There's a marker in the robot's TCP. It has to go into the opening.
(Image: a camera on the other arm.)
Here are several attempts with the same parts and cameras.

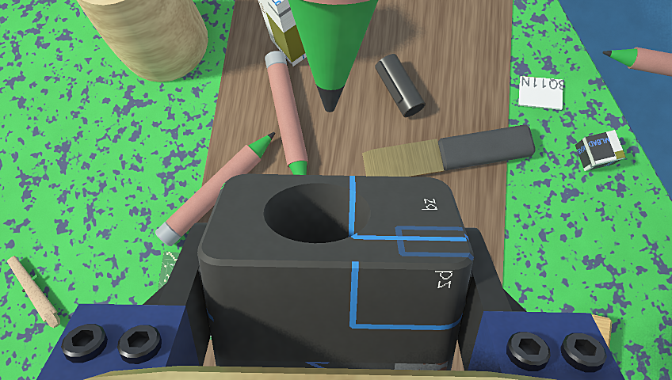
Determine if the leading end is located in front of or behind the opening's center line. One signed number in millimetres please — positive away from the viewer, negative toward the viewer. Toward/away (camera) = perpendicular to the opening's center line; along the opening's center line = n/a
-1.4

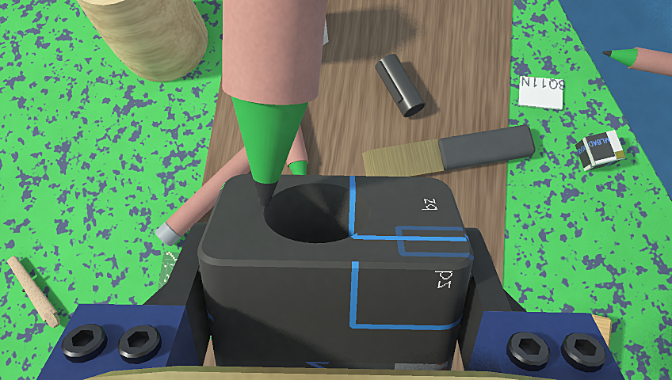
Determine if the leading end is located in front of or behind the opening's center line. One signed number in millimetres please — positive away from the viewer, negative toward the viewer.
2.5
